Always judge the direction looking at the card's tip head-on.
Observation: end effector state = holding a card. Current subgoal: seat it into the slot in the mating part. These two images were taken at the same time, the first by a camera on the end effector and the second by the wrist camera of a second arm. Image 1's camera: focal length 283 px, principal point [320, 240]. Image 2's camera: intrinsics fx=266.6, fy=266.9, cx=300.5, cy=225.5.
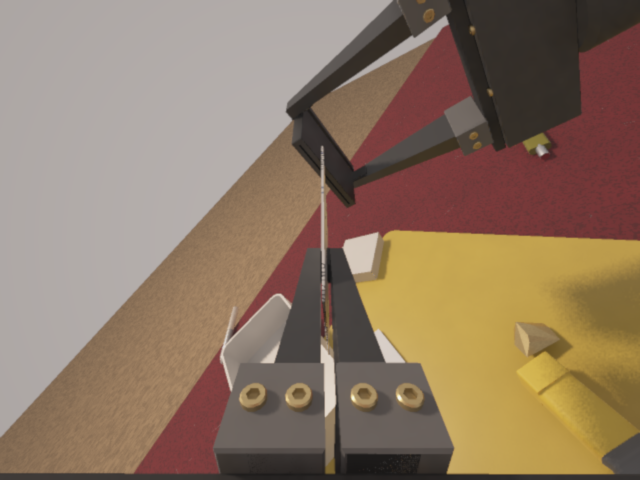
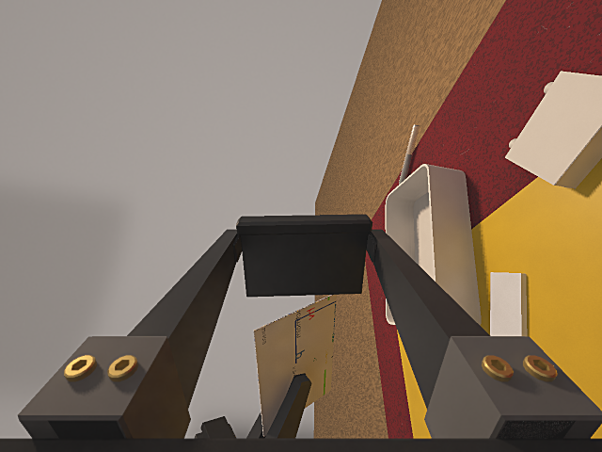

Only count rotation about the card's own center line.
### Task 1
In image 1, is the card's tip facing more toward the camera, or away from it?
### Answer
away
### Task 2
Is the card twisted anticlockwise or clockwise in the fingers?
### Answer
clockwise
